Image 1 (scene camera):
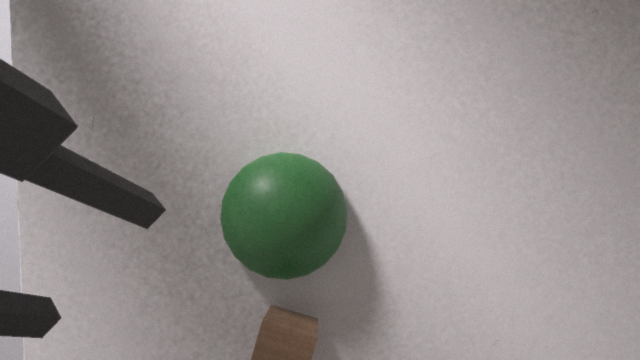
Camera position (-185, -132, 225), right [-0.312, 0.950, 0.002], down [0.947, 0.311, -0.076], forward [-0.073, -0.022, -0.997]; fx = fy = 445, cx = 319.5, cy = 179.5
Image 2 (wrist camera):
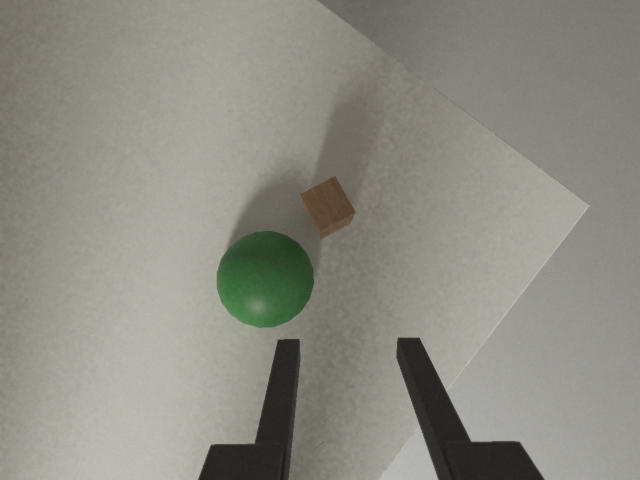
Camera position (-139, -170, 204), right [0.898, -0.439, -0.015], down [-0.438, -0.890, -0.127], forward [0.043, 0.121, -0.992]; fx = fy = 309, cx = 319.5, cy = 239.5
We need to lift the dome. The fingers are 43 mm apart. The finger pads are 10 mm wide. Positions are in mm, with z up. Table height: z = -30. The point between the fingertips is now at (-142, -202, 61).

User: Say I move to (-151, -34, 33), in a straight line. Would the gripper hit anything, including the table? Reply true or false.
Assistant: false

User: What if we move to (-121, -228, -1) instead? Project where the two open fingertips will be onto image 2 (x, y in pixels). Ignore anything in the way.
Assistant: (354, 349) and (422, 348)

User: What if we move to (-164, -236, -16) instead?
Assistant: (301, 384) and (365, 383)
